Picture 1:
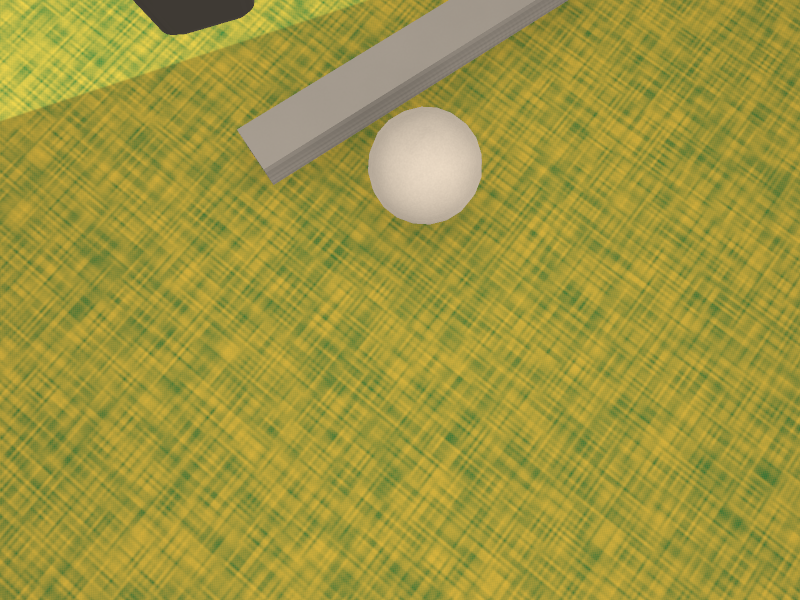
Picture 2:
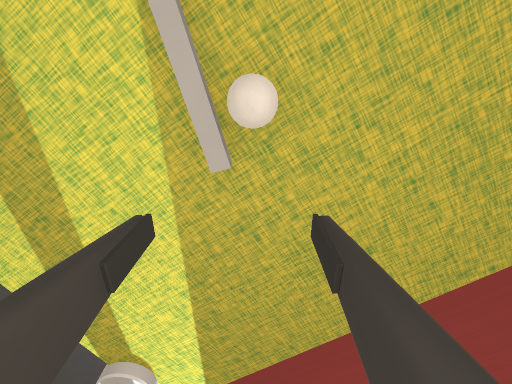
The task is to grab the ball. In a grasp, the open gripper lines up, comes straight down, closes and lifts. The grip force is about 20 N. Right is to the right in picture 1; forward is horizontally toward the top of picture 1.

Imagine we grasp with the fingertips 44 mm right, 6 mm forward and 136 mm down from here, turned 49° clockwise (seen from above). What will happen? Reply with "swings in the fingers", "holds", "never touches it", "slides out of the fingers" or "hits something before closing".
holds
